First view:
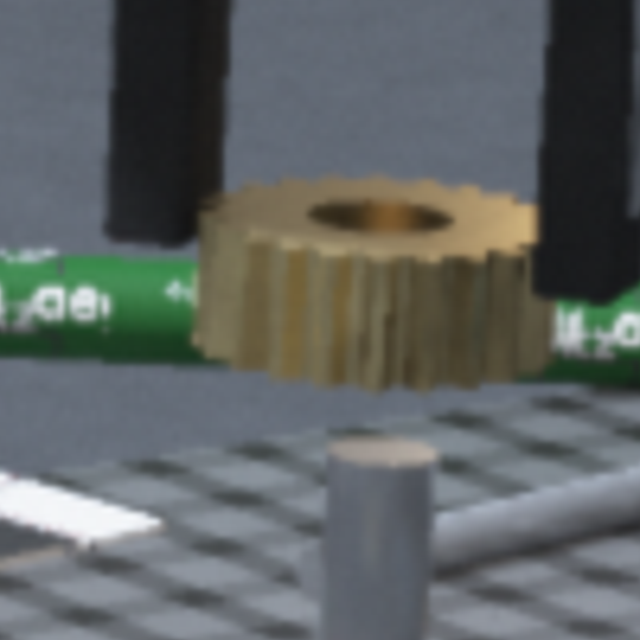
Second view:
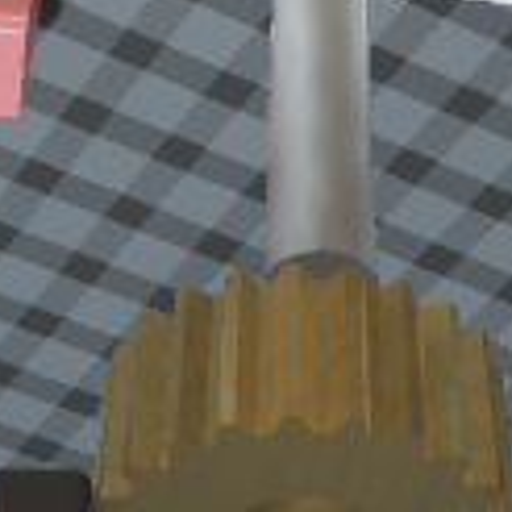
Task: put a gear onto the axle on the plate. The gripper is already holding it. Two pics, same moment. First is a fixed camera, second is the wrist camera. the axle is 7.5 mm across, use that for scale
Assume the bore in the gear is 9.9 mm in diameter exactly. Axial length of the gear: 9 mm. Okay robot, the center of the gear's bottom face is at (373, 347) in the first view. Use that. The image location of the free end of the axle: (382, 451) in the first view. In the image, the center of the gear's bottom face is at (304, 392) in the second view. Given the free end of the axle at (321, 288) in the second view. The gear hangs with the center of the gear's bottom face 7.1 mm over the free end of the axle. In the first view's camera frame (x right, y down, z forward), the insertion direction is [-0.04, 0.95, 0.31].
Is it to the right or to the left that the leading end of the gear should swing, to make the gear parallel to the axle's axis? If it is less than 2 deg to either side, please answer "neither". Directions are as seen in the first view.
neither
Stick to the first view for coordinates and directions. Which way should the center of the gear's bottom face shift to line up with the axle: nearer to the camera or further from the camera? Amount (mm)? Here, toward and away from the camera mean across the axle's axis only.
0.3 mm nearer
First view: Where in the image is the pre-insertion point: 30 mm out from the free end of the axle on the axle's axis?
(407, 14)
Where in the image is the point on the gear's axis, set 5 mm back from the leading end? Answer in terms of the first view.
(377, 275)
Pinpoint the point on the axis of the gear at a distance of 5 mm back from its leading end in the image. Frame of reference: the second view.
(304, 475)
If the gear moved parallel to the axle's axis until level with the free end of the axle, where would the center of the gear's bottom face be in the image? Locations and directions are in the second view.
(304, 288)
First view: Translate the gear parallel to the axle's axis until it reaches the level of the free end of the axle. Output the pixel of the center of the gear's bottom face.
(367, 449)
